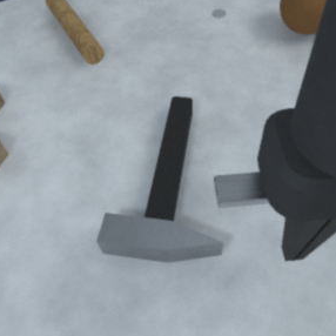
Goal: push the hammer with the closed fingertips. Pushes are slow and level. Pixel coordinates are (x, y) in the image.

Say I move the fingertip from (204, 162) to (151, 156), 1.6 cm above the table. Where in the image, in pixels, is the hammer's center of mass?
(152, 230)

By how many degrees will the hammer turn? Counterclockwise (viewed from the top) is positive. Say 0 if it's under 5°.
24
